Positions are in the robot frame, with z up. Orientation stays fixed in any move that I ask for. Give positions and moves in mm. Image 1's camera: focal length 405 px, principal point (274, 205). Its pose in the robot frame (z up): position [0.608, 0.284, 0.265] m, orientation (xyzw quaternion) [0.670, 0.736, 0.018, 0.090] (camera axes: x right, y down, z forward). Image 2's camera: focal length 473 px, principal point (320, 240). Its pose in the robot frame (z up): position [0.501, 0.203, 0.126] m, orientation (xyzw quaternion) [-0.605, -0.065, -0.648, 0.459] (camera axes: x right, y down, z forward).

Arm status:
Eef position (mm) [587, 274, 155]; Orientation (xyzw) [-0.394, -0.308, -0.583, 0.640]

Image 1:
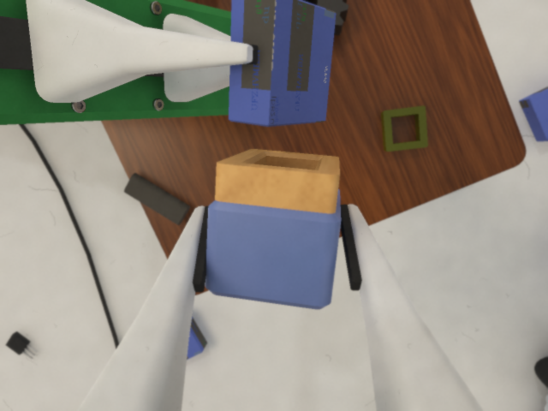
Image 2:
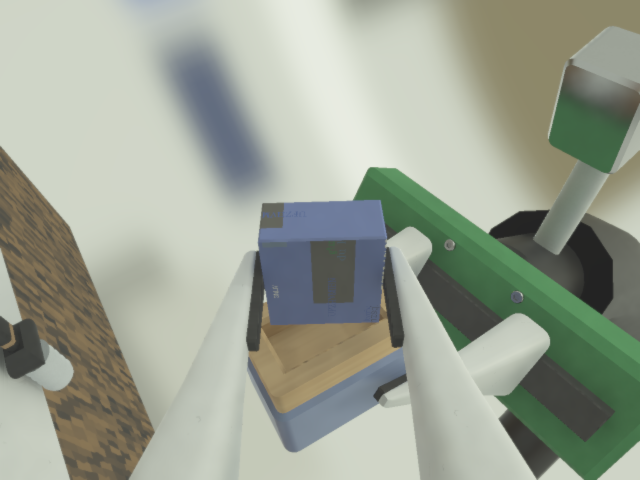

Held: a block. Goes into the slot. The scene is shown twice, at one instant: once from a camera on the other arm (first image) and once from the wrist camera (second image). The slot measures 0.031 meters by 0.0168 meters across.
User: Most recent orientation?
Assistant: [-0.394, -0.308, -0.583, 0.640]

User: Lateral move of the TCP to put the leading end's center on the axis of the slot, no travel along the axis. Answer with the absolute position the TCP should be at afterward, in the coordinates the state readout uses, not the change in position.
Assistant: [587, 277, 155]
